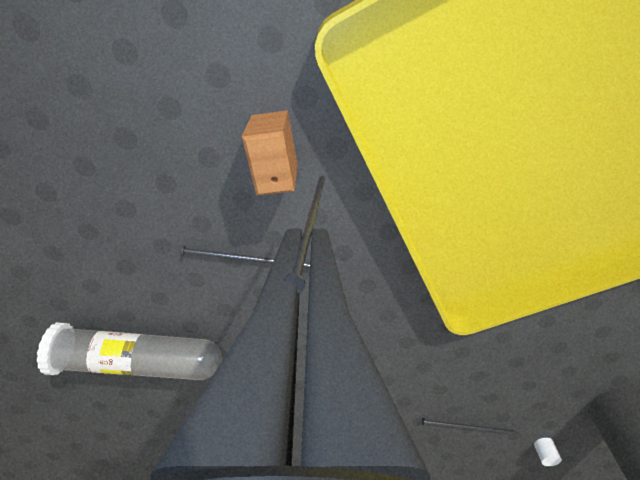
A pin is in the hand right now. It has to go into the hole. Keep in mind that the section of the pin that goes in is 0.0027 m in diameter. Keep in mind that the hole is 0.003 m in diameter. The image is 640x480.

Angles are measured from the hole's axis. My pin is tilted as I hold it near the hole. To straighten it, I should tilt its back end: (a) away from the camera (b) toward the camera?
a

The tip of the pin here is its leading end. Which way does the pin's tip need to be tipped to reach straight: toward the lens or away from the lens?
Toward the lens, by 4°.

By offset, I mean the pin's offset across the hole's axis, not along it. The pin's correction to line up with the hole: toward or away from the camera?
Away

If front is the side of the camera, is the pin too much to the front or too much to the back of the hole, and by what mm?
Too much to the front, 8.5 mm.

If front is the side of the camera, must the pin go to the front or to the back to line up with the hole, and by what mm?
To the back, 8.5 mm.

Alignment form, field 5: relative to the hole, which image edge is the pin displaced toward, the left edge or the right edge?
Right edge

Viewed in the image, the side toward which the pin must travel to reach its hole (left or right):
Left

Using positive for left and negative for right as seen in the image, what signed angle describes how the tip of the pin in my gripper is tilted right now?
-6°

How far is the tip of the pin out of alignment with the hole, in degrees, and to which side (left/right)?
6 degrees, right

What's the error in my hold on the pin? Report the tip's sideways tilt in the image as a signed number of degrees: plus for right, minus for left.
6°
